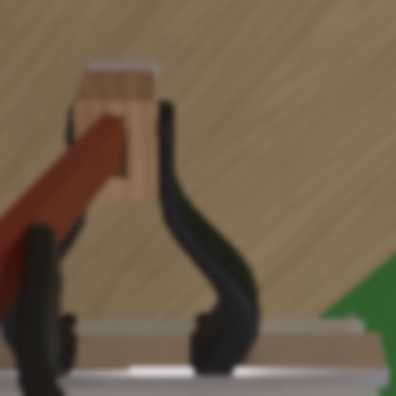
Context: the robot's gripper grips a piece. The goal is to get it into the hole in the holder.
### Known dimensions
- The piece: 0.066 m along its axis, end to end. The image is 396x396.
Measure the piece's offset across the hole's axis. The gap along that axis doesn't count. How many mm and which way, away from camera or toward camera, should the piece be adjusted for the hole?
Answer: 4 mm away from the camera.
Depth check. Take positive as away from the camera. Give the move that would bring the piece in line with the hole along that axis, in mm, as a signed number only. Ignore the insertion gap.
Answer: +4
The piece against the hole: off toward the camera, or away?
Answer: toward the camera
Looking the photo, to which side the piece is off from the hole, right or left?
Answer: Left
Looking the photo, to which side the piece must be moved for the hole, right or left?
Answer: Right
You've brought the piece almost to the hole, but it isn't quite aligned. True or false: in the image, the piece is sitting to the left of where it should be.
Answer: True
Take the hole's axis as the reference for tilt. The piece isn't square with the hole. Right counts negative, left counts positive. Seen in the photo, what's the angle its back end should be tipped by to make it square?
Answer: -11°
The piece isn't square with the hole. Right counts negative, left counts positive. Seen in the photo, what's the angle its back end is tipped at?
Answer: 11°
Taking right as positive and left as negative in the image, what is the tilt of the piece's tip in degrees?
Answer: 11°
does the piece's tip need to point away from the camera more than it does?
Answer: no
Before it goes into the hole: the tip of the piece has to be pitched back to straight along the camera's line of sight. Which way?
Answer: Toward the lens
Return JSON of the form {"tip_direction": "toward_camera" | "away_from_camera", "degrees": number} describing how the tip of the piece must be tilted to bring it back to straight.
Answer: {"tip_direction": "toward_camera", "degrees": 3}
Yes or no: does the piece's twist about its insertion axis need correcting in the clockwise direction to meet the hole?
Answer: No
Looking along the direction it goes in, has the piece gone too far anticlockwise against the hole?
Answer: No
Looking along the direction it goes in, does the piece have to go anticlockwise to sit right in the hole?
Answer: Yes
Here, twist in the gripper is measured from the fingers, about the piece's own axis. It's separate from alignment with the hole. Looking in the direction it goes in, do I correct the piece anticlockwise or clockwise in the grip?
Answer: anticlockwise
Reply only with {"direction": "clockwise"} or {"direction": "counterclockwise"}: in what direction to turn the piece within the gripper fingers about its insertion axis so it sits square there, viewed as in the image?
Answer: {"direction": "counterclockwise"}
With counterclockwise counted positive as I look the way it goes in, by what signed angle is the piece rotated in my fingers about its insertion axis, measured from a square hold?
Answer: -8°
